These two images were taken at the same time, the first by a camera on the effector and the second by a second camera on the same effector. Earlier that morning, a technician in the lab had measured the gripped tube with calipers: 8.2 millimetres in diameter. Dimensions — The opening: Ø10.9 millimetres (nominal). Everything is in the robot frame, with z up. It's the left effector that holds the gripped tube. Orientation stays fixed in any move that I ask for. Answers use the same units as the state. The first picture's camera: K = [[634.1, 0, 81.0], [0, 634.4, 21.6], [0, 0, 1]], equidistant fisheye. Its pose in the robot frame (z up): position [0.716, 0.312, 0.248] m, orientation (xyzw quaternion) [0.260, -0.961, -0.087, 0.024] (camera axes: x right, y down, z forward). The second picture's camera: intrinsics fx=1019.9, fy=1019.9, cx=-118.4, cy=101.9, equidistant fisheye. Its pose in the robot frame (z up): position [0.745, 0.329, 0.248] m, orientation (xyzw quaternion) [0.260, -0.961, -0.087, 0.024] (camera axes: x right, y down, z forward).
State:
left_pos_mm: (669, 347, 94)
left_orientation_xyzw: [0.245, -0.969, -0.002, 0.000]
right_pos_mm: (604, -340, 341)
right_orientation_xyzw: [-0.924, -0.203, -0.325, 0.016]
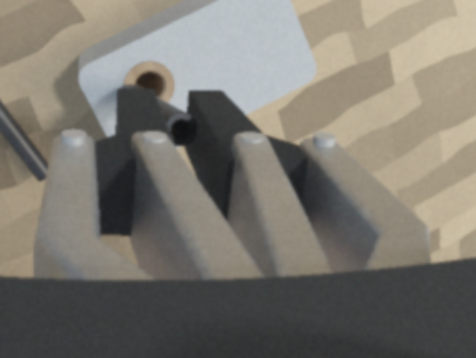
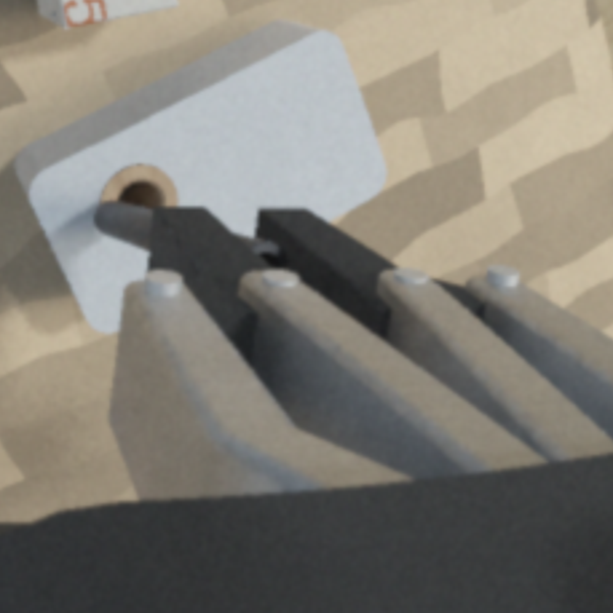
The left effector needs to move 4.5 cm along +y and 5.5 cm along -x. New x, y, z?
(614, 392, 94)

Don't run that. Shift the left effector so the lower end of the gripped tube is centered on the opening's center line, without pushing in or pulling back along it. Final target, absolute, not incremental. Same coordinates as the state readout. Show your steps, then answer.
Now at (669, 347, 94)
Move by (-5, -6, 0)
x: 669 - 5 = 664
y: 347 - 6 = 341
z: 94 + 0 = 94
Final answer: (664, 341, 94)
